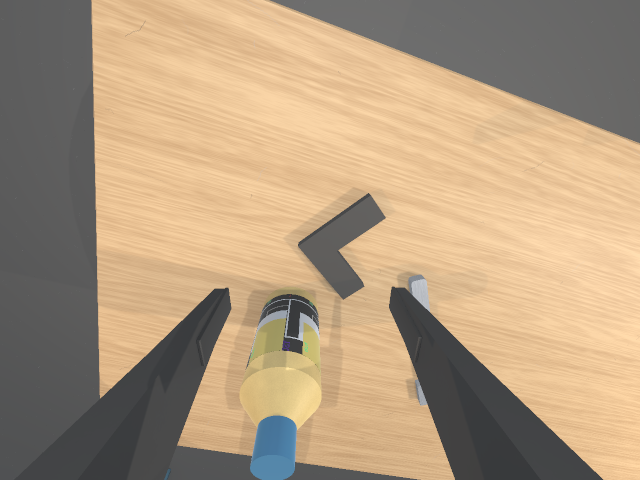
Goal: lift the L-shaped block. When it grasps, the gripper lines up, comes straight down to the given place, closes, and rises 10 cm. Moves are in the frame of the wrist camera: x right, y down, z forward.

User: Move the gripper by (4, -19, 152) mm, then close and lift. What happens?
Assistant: It's held firmly, and lifts cleanly.

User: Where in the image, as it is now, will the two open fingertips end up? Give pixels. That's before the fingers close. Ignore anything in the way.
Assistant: (283, 248) and (354, 248)

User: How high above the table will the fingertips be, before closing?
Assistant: 5 mm

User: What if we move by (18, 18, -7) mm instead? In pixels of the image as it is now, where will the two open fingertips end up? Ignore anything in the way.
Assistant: (265, 341) and (434, 339)

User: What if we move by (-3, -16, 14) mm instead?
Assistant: (234, 261) and (378, 261)

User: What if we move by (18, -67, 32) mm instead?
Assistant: (279, 172) and (405, 174)

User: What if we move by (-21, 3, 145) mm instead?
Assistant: (259, 269) and (332, 269)
